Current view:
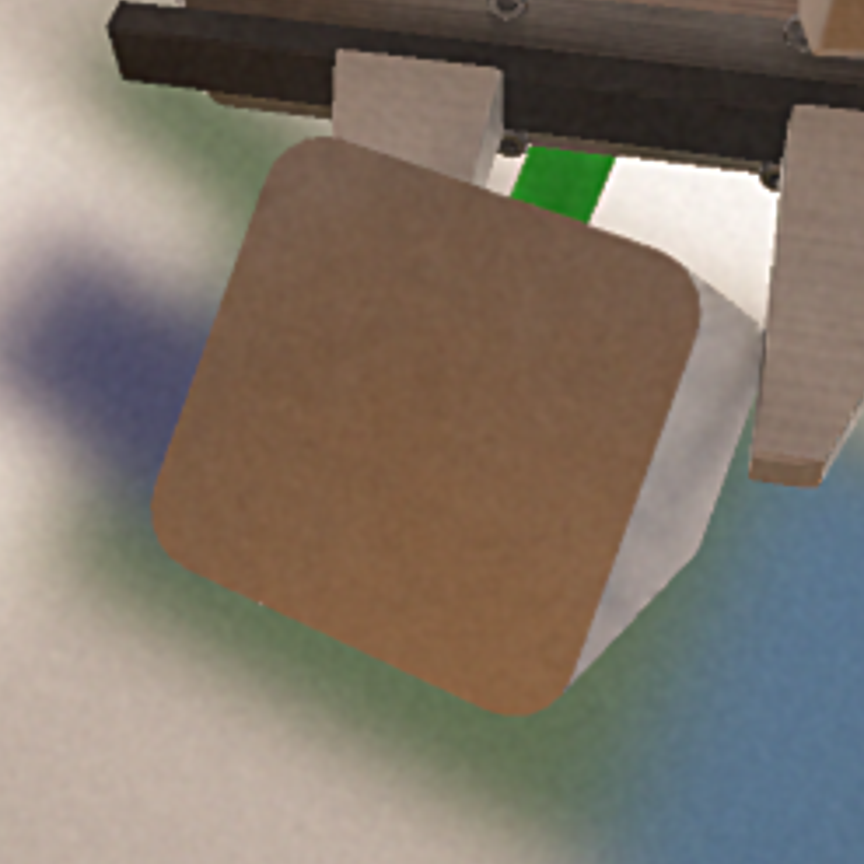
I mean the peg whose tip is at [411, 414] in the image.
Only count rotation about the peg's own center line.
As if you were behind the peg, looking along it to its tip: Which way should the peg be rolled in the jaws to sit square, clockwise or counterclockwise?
Clockwise
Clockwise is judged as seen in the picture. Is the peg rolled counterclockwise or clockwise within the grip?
Clockwise
